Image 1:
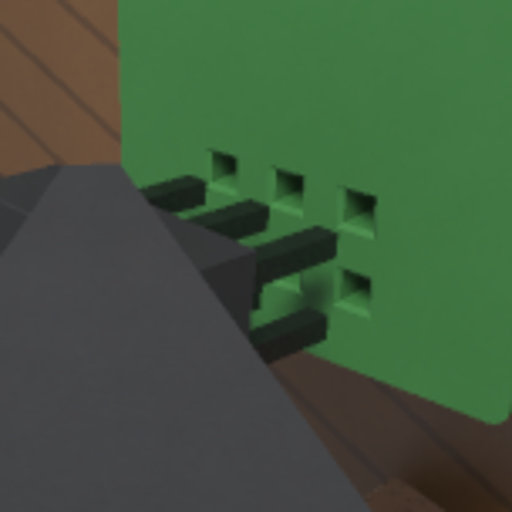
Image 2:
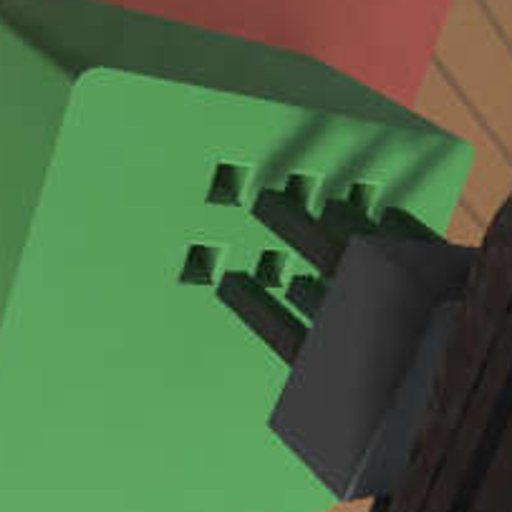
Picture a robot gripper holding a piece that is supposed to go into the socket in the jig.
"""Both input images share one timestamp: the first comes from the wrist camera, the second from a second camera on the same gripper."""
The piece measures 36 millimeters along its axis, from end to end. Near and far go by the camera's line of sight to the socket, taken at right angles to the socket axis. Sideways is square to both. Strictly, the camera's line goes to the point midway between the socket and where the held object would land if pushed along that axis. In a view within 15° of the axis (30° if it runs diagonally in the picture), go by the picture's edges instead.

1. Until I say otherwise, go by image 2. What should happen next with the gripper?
Tilt the piece's tail end 4.6 deg towards the camera, pivoting on its leading end. Turn it 2.2 deg counterclockwise, as seen from its tail end. Shift the piece 1.3 mm away from the camera. Then guide it straight in.
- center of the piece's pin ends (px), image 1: (255, 254)
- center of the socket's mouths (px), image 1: (284, 230)
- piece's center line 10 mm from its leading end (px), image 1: (205, 271)
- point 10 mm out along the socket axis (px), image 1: (240, 251)
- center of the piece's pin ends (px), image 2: (314, 248)
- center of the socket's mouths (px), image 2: (287, 230)
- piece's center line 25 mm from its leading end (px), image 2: (434, 346)
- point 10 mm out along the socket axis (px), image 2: (327, 260)
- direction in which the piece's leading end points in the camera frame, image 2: [-0.68, -0.46, 0.58]
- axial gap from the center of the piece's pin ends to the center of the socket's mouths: 7.9 mm
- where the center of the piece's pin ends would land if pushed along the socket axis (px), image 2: (283, 224)
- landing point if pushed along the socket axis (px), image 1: (290, 237)
